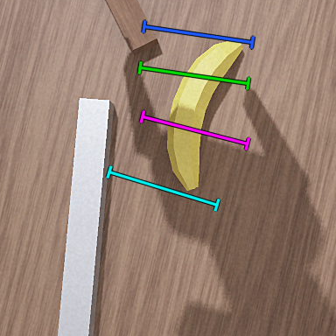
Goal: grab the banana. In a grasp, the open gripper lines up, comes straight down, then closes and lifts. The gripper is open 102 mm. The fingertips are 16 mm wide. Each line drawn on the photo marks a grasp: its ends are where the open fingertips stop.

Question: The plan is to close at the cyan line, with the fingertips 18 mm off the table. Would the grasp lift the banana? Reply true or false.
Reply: false
